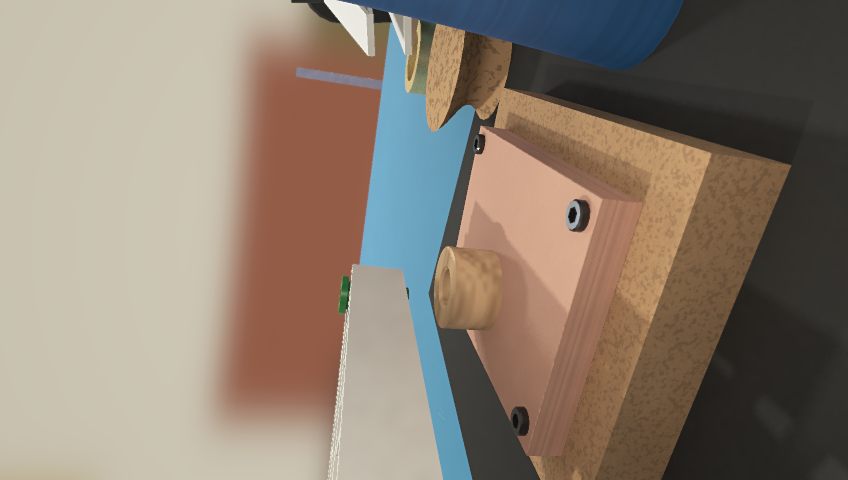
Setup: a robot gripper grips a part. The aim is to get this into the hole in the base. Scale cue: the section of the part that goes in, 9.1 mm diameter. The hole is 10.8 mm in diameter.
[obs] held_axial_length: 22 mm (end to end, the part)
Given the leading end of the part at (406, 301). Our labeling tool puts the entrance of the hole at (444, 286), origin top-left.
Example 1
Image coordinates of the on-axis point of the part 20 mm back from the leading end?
(345, 295)
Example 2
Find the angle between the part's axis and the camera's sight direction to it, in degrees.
81°
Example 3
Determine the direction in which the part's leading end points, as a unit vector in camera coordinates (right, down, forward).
[0.98, 0.12, 0.18]
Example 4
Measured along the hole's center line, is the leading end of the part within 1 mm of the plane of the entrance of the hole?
No
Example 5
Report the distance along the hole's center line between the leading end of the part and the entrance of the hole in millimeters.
7 mm
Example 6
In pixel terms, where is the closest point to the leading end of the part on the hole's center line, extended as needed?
(421, 285)
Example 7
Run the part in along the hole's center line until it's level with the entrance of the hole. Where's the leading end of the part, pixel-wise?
(426, 302)
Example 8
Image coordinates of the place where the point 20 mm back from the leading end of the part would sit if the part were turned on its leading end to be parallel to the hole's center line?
(345, 297)
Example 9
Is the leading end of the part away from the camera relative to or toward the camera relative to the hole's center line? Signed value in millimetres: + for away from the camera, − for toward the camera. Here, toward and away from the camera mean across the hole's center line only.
21
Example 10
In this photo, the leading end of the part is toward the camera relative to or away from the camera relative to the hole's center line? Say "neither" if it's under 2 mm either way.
Away
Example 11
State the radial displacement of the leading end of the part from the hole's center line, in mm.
22 mm
